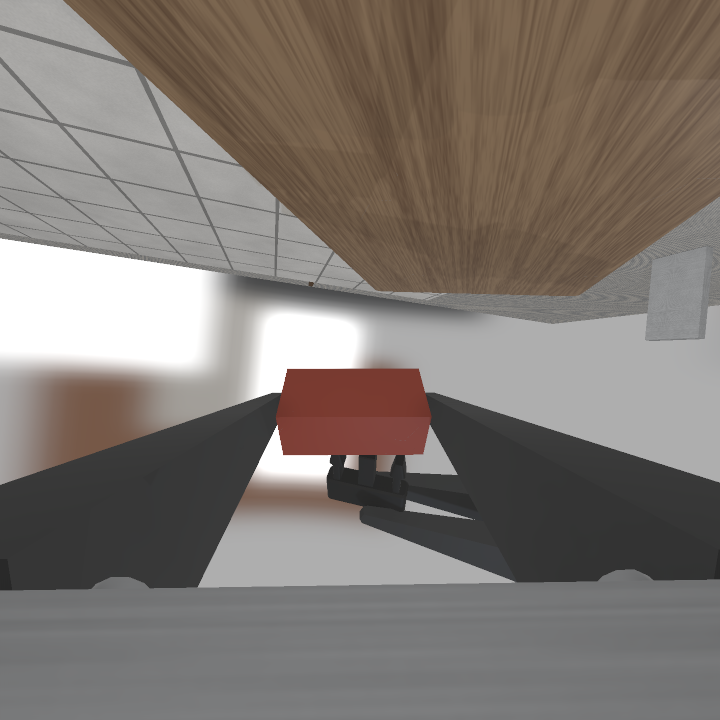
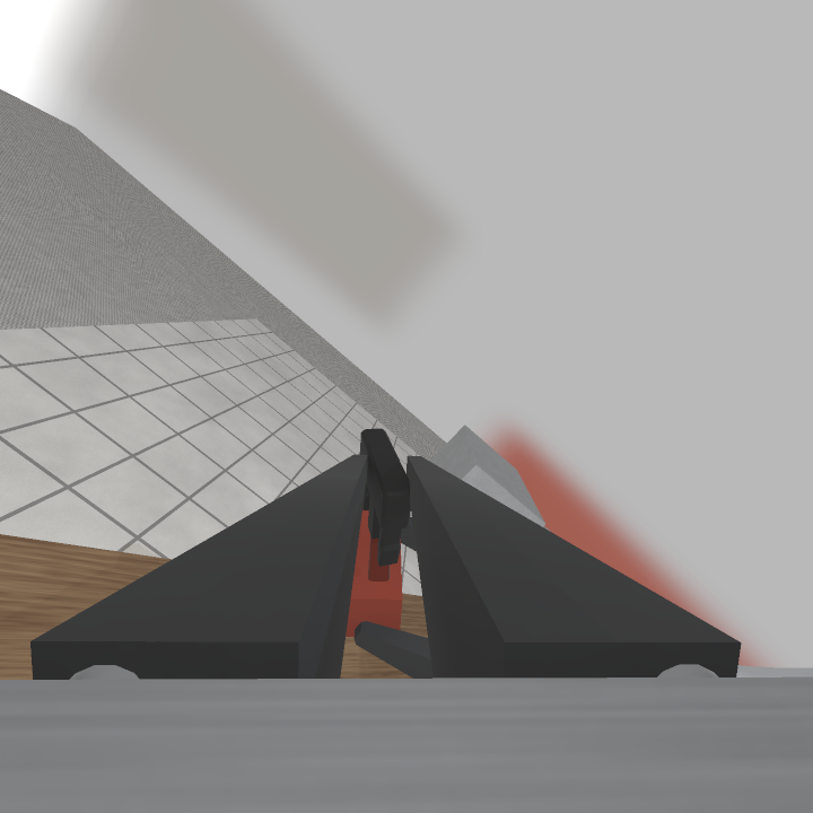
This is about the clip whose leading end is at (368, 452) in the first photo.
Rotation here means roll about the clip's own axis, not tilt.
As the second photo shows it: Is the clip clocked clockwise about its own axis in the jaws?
no

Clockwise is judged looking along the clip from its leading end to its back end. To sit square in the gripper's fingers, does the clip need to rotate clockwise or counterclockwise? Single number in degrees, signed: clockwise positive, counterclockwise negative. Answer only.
-15.2

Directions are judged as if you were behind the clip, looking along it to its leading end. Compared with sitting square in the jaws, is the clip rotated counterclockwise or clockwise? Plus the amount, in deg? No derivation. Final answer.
counterclockwise, 15.2°

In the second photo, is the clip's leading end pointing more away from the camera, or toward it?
away
